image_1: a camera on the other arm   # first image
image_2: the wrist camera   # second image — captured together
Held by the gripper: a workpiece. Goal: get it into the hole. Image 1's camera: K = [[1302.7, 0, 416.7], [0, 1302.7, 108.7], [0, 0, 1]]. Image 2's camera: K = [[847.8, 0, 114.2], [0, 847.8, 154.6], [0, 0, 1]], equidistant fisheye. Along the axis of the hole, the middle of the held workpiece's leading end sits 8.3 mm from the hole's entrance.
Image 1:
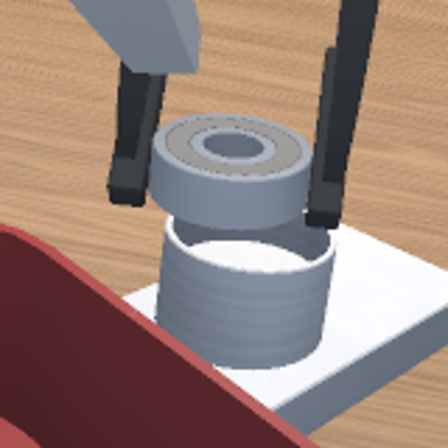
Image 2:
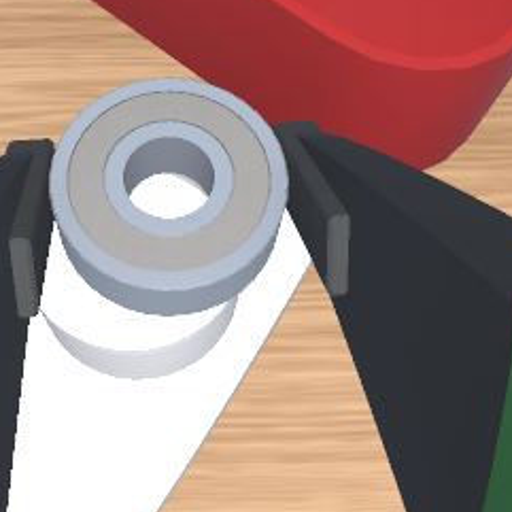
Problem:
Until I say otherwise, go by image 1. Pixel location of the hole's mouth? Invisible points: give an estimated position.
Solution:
(252,230)
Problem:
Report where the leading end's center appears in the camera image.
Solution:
(228,192)
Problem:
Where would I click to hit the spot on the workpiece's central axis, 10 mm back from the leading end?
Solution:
(233,148)
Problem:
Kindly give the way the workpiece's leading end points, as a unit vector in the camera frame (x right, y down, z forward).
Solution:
[-0.15, 0.92, 0.38]
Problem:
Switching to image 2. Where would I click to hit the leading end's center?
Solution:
(168,210)
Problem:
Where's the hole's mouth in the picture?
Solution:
(131,236)
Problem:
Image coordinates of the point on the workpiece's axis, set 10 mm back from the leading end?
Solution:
(168,178)
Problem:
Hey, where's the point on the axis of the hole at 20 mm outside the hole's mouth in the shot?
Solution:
(123,182)
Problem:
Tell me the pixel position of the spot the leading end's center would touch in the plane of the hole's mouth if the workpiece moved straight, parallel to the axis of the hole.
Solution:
(169,231)
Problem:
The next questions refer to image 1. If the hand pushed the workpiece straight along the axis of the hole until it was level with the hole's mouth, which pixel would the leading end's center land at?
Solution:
(224,228)
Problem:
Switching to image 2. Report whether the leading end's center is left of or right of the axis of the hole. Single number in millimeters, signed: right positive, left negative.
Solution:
5.9
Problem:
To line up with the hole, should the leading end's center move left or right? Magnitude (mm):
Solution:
Left, 5.9 mm
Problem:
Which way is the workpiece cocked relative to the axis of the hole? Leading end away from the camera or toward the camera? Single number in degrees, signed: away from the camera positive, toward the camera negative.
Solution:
-2
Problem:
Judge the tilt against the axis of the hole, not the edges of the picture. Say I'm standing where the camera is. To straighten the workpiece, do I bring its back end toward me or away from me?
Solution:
Toward
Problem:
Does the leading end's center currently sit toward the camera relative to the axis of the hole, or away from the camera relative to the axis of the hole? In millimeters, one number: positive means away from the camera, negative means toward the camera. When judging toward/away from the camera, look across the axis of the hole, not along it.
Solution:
0.3
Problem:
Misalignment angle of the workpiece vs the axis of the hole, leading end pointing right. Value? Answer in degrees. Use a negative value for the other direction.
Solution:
-1
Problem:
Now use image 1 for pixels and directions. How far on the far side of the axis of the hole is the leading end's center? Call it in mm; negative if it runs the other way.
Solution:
-0.3
